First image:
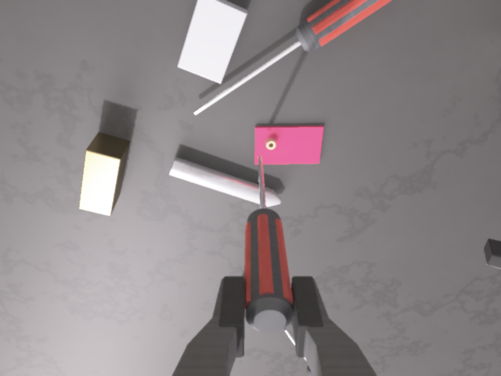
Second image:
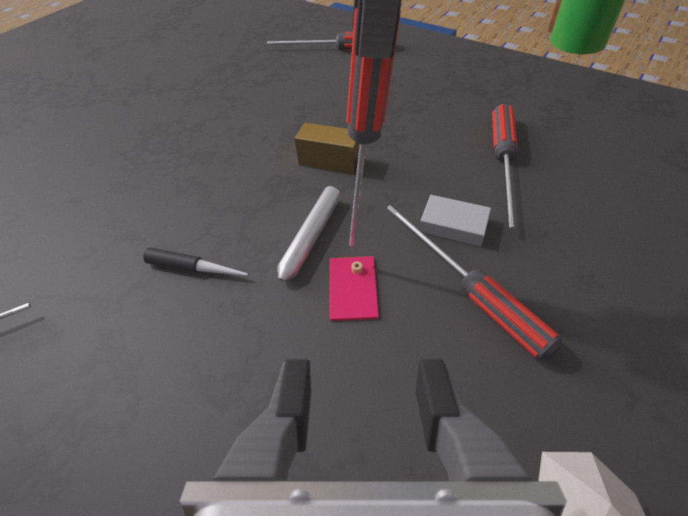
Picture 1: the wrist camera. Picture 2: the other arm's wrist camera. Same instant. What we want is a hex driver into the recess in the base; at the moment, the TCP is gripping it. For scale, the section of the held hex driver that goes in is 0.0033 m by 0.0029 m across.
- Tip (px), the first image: (260, 157)
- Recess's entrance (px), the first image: (271, 145)
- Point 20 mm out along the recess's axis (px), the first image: (273, 158)
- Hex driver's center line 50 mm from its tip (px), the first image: (262, 189)
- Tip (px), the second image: (351, 244)
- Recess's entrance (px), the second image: (357, 265)
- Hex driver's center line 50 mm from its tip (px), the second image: (358, 187)
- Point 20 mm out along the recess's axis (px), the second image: (356, 246)
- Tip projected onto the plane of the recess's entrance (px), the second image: (352, 255)
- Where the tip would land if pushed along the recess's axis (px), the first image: (259, 149)

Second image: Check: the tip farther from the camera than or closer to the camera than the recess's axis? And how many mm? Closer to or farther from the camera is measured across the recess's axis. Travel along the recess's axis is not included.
Farther, 8.8 mm

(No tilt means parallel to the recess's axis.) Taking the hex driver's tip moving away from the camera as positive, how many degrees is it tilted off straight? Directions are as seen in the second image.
-2°

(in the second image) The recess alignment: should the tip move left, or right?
Right

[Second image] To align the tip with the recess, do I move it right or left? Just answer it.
Right

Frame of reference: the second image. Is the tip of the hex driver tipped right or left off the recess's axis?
Left

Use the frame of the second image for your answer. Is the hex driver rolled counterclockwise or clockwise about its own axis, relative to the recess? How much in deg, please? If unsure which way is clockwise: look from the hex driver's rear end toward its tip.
Hard to tell from this view: somewhere between 17° clockwise and 35° counterclockwise. A closer look or another angle would help.

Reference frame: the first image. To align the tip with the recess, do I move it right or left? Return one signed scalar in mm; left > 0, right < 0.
-9.1

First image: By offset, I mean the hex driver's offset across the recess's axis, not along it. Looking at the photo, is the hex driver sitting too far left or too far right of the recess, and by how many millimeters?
Too far left, 9.1 mm
